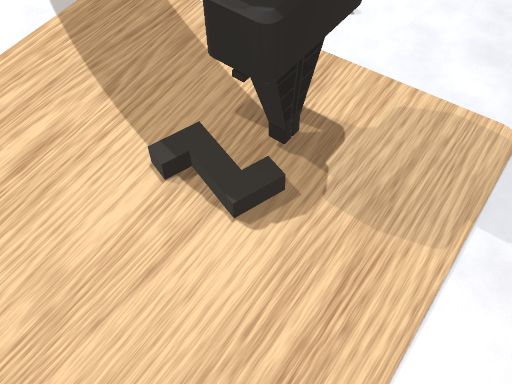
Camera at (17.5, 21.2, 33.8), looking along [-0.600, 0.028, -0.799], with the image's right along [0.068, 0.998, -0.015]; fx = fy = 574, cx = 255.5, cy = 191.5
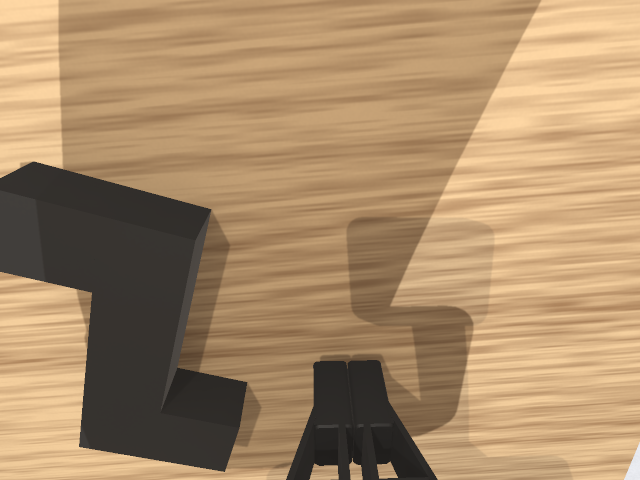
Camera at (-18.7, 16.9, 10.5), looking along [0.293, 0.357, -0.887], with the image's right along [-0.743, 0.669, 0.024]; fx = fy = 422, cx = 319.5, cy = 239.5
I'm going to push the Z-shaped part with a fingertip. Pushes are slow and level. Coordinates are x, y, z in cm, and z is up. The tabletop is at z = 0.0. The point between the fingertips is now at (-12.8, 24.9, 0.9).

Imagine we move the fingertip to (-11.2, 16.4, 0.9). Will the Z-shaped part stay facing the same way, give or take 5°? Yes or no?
No
